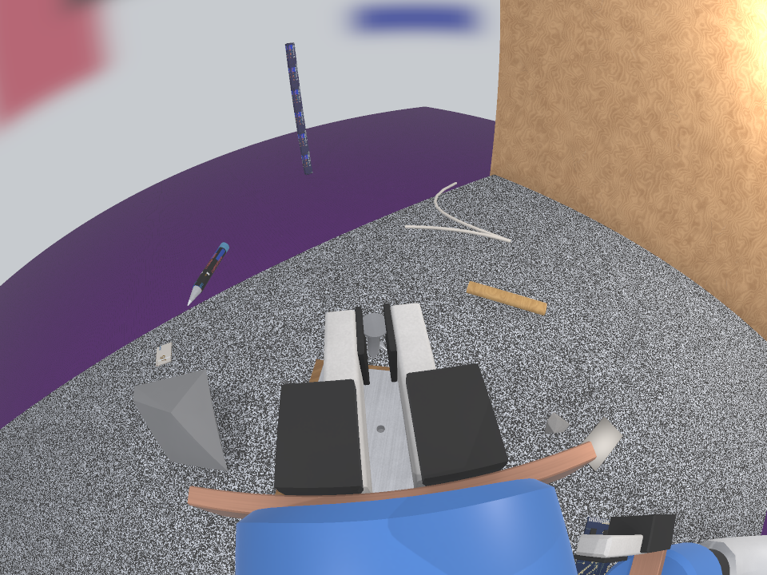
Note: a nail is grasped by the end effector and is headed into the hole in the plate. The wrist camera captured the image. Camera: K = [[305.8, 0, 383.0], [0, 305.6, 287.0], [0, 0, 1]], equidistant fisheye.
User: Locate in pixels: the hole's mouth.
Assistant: (380, 428)
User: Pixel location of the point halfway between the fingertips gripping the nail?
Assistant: (374, 323)
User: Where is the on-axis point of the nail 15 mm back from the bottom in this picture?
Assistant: (373, 341)
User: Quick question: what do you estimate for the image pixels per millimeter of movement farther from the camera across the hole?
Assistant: 1.4
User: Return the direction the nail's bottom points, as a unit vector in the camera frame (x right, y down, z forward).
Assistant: [-0.04, 0.66, 0.75]
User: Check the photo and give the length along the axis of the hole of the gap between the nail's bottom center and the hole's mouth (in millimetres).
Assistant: 74.1
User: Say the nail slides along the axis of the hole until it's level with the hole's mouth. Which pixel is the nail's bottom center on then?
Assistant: (381, 422)
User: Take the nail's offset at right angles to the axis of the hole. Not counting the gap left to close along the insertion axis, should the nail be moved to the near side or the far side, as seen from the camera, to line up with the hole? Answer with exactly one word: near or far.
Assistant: near
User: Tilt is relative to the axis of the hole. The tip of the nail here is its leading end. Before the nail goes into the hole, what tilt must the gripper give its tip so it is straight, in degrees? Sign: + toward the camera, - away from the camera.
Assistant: +7°
